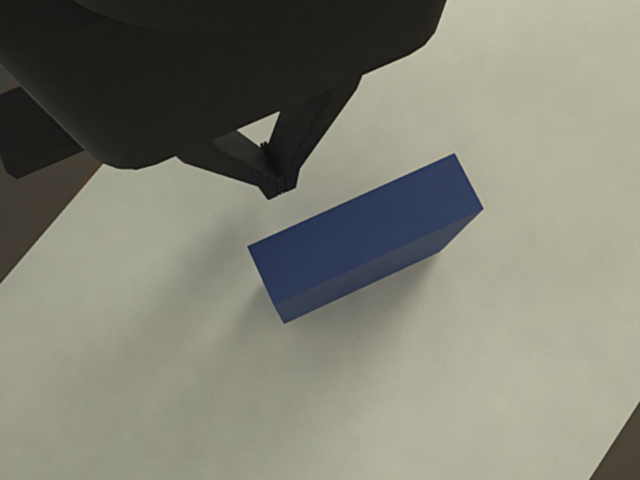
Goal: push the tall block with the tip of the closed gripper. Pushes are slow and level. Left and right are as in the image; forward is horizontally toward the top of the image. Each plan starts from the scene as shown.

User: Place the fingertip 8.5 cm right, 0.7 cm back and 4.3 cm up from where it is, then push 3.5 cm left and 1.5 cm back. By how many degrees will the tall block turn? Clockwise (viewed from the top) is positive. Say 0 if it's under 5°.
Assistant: 0

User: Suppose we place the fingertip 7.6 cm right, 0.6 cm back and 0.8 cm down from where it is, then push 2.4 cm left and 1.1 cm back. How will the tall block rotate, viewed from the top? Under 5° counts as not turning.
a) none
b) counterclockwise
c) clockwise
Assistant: a
